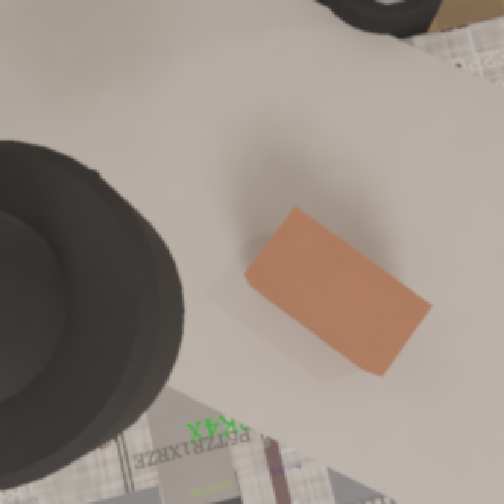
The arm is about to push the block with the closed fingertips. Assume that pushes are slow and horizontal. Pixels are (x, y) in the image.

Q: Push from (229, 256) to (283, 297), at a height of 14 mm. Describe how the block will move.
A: It slides, and turns counterclockwise by about 25° (seen from above).
